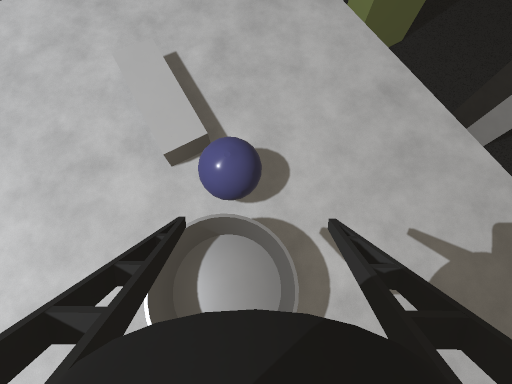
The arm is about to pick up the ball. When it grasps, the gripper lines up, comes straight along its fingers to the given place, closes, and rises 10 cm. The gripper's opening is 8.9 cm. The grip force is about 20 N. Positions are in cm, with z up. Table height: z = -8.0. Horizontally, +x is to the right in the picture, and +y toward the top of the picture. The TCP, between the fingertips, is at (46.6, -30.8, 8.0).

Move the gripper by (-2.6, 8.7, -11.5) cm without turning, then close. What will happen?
It's held firmly, and lifts cleanly.

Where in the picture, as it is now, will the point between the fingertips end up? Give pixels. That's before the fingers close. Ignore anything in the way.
(233, 168)
